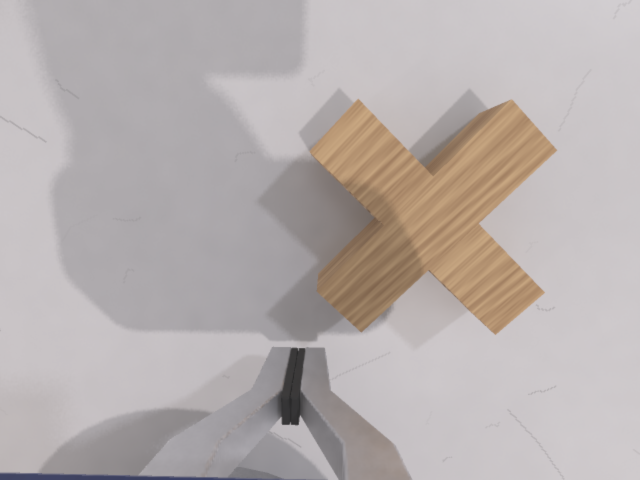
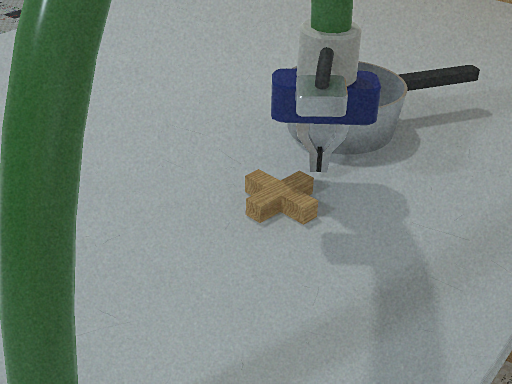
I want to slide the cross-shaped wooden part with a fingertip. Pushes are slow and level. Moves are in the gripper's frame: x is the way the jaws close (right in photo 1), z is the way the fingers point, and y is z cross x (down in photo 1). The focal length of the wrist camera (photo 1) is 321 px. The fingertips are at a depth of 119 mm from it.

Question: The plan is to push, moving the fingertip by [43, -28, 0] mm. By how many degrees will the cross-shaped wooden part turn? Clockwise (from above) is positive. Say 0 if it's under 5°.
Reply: -19

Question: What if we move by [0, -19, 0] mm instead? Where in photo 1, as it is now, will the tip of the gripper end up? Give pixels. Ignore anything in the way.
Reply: [297, 310]
